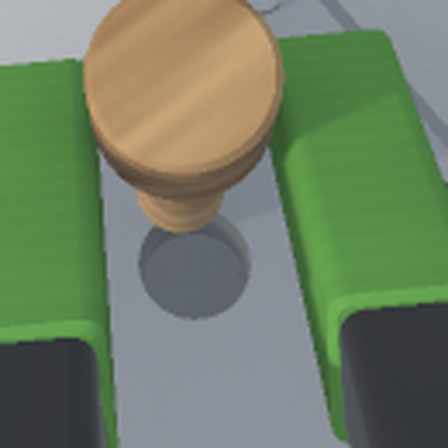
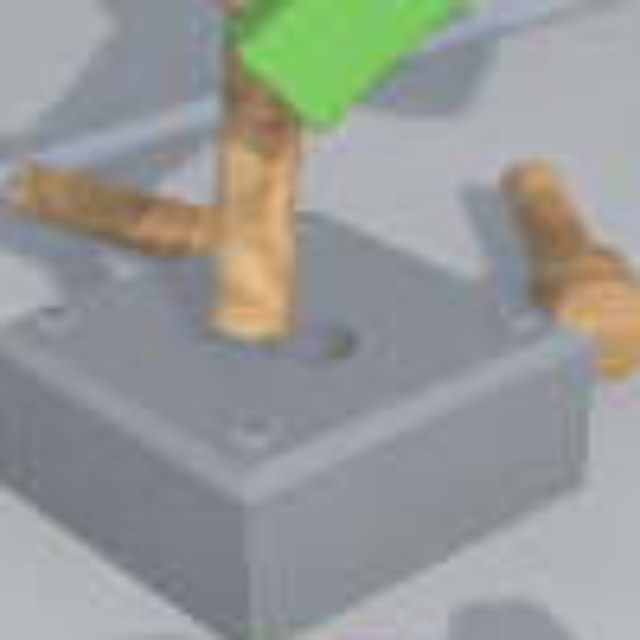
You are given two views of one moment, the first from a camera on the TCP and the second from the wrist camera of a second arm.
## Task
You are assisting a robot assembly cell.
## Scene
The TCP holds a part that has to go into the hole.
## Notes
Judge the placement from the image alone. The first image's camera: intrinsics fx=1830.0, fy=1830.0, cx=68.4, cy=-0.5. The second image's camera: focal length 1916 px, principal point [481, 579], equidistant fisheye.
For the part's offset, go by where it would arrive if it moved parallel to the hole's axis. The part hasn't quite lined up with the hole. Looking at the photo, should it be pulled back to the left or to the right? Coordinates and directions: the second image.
It should be pulled back to the right.
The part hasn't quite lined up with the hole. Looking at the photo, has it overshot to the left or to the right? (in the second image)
It has overshot to the left.
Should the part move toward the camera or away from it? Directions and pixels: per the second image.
away
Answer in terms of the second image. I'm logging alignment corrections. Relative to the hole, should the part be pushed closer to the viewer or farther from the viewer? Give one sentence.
It should be pushed farther from the viewer.
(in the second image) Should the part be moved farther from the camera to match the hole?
Yes
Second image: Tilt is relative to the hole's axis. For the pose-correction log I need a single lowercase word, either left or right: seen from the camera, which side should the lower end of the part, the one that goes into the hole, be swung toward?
right
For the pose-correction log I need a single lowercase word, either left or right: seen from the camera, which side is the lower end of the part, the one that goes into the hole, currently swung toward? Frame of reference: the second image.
left
